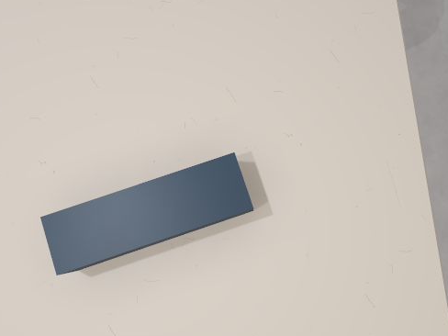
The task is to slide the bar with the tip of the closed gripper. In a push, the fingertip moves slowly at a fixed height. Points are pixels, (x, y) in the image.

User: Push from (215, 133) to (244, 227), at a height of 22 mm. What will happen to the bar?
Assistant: It slides, and turns clockwise by about 35° (seen from above).

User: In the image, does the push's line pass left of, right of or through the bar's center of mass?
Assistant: Right of it

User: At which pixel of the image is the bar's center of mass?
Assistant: (153, 213)
